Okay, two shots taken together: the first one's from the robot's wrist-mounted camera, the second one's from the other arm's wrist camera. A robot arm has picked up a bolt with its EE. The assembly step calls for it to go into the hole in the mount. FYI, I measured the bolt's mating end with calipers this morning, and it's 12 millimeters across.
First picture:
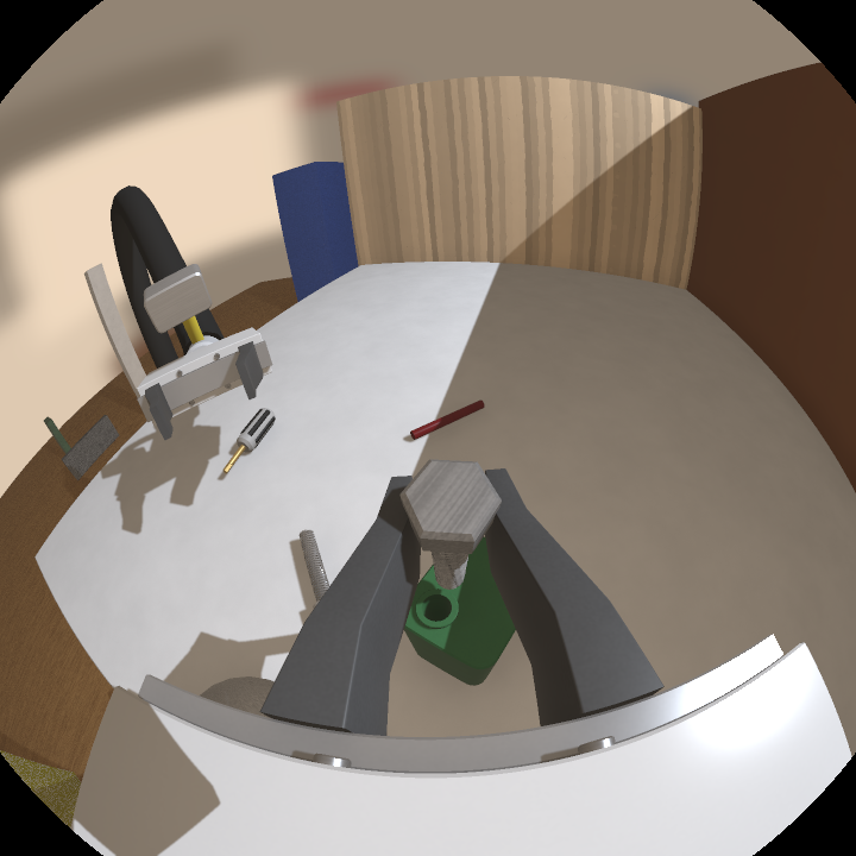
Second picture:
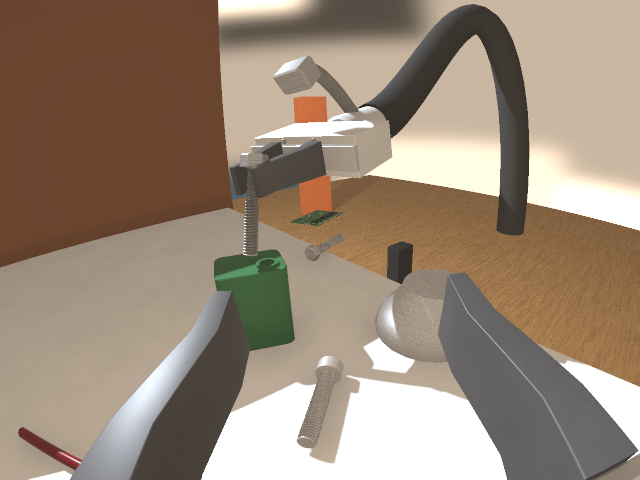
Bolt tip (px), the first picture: (449, 576)
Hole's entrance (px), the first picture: (436, 607)
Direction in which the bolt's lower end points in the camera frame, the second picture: [-0.06, 0.98, 0.16]
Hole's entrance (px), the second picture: (267, 262)
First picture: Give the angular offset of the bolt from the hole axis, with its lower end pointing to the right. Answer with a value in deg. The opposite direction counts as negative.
0
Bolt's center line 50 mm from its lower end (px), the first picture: (450, 538)
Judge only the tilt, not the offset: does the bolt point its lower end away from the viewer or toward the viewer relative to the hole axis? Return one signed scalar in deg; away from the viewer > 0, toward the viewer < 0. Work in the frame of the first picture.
+12
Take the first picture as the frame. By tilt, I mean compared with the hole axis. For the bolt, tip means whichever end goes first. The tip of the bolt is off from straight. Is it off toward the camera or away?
away
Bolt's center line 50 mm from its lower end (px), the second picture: (252, 189)
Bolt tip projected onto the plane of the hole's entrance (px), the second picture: (252, 265)
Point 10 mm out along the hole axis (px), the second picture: (265, 250)
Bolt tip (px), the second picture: (250, 254)
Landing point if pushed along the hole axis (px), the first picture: (450, 584)
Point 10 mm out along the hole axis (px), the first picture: (435, 599)
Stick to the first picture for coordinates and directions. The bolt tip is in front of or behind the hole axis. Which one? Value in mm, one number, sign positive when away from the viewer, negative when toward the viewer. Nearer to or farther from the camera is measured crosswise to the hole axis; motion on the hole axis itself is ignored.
+10.3
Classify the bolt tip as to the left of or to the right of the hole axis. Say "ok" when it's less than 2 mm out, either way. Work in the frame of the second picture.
Left
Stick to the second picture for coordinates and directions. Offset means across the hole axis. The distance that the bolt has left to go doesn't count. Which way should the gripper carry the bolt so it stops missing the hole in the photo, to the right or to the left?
It should carry it to the right.
